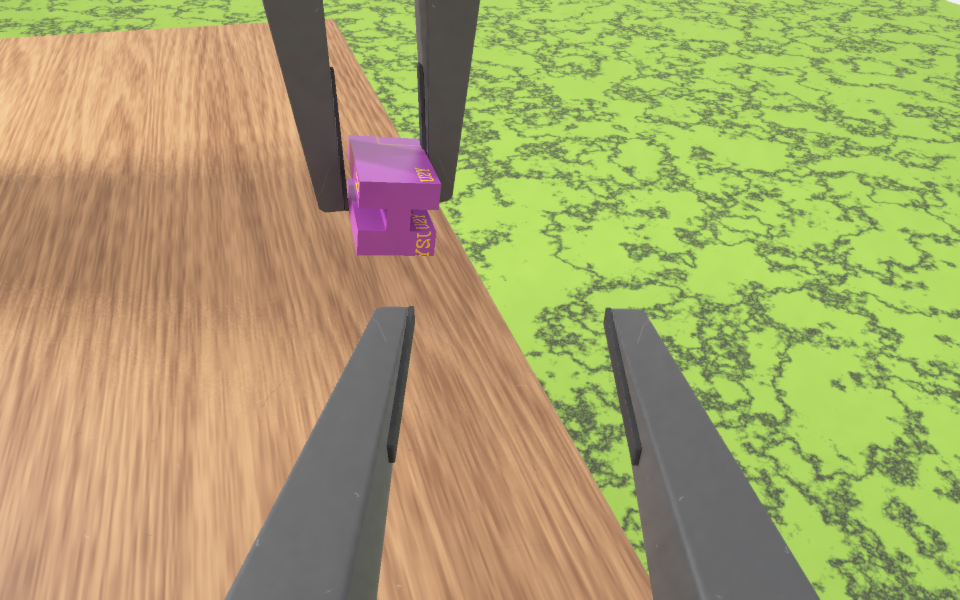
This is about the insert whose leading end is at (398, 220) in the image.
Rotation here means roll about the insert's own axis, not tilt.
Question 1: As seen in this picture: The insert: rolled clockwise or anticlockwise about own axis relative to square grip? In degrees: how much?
7° clockwise
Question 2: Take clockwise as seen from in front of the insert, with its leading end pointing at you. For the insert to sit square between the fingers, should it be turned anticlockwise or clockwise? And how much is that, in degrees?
7° anticlockwise
